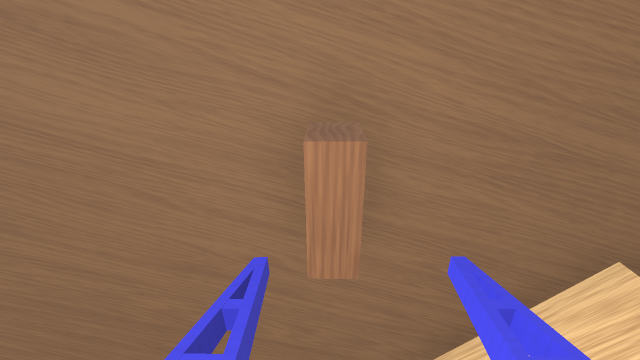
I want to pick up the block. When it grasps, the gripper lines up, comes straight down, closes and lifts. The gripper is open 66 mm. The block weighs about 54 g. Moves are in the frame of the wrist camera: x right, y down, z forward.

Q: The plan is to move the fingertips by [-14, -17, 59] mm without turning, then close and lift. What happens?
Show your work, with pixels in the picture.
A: Open fingertips: [262, 205] and [377, 204]
Their height above the table: 20 mm
Way in: clear.
The fingers overlap it by 18 mm from their tips.
Width at the pads: 28 mm
Once gripped, the pads press on it head-on.
Weight: about 54 g
Center of mass: [333, 200], 3 mm horizontally from the middle of where it's gripped
The pads can hold that.
Answer: It's held firmly, and lifts cleanly.
